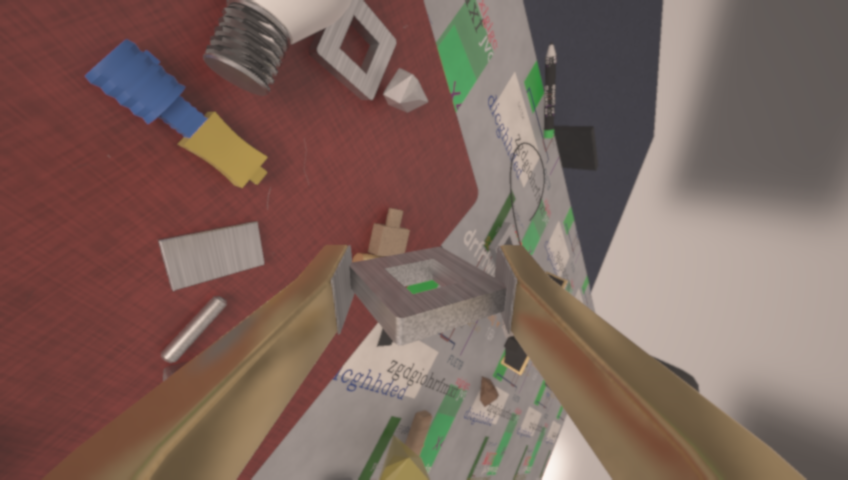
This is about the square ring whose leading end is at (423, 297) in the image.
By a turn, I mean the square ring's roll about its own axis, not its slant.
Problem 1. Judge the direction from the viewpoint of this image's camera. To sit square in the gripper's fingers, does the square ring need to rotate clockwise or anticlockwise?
Clockwise
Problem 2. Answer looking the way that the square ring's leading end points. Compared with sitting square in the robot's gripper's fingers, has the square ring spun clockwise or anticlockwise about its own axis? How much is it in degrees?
31.2° anticlockwise
